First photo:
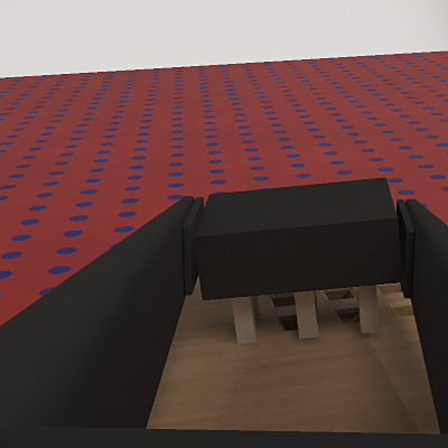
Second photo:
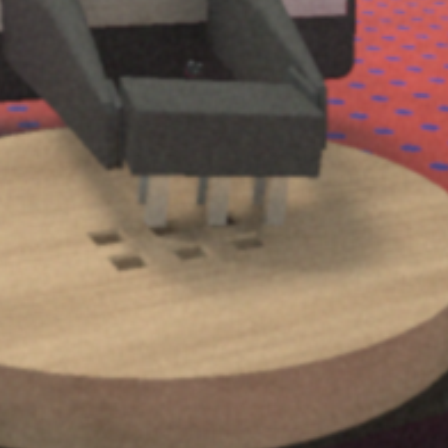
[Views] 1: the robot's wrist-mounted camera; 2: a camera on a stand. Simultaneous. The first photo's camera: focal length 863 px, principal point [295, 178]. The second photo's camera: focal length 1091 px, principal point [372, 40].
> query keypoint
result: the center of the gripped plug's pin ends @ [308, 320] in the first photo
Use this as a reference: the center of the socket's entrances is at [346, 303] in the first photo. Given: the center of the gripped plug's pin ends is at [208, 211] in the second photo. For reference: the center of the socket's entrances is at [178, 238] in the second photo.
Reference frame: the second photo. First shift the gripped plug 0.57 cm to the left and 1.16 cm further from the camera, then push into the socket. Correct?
No. That move goes the wrong way. Swing the gripped plug's rear end 3° to the left, pivoting on its lower end. Roll it 12° anticlockwise, as seen from its rear end. Move the gripped plug 0.57 cm to the left and 1.16 cm nearer to the camera. Then guide it straight in.
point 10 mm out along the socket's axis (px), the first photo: [345, 259]
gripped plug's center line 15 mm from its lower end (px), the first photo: [301, 250]
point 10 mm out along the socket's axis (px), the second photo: [180, 190]
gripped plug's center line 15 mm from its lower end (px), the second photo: [216, 141]
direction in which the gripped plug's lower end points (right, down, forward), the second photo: [-0.13, 0.97, 0.18]
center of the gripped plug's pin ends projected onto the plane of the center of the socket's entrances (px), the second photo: [208, 216]
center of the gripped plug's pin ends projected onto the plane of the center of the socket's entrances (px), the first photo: [309, 325]
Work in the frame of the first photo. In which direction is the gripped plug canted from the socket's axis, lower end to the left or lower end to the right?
right
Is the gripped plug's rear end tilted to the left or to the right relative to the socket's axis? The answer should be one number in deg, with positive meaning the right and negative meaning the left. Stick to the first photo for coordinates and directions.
-4
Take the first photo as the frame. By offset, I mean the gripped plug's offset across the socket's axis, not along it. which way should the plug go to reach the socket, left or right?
right
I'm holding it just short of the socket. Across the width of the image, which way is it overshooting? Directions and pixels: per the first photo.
To the left.
